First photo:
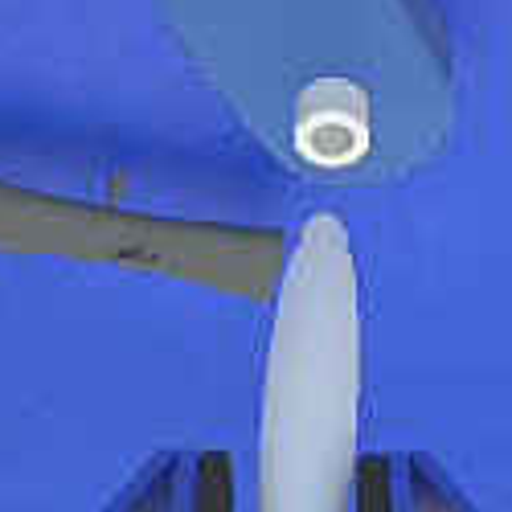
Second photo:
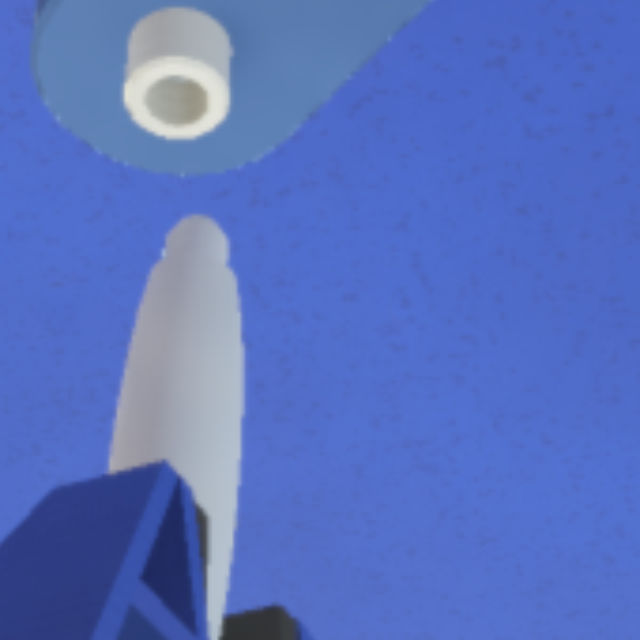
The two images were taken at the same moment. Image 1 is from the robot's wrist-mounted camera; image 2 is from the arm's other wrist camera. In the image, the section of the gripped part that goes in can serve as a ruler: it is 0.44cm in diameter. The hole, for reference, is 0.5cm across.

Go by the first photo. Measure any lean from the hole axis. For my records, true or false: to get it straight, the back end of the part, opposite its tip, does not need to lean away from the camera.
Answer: True
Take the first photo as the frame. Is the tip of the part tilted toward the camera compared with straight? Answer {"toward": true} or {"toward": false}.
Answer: {"toward": true}
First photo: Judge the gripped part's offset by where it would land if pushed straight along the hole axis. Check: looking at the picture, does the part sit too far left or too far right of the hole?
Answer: Too far left
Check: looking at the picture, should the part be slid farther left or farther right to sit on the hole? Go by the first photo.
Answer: Farther right
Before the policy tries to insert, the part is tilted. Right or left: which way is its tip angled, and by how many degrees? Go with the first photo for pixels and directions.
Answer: Right, 2 degrees
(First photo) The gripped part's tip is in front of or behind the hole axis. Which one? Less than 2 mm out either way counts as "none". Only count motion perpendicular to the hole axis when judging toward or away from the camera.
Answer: in front
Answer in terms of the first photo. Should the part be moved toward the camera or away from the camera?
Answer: away from the camera
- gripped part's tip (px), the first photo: (324, 223)
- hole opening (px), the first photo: (332, 141)
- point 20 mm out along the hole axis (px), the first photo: (329, 275)
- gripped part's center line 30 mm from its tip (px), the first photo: (303, 488)
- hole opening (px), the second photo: (176, 101)
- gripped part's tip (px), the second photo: (198, 230)
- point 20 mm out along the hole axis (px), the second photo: (166, 293)
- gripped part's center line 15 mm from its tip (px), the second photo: (182, 391)
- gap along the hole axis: 15.4 mm
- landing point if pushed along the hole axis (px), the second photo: (204, 86)
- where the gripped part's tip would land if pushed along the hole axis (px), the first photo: (326, 123)
